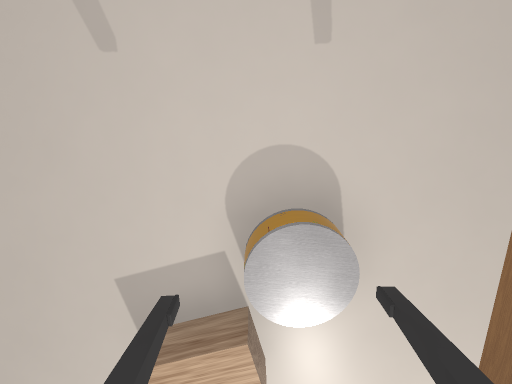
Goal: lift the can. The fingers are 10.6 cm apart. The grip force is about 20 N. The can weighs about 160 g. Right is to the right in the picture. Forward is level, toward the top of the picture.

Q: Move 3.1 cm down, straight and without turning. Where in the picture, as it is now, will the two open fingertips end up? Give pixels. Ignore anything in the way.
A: [191, 269] and [356, 262]

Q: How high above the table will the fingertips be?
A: 5.5 cm

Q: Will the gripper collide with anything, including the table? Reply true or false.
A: false

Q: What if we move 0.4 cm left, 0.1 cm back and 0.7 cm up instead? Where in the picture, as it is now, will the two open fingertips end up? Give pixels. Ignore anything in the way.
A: [168, 311] and [373, 302]

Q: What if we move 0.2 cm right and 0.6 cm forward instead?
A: [183, 290] and [381, 282]

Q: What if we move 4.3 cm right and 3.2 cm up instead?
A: [262, 344] and [505, 334]

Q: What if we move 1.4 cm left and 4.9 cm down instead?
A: [176, 256] and [327, 250]

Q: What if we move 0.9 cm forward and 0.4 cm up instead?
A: [176, 288] and [381, 280]

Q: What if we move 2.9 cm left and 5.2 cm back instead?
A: [136, 377] and [317, 369]
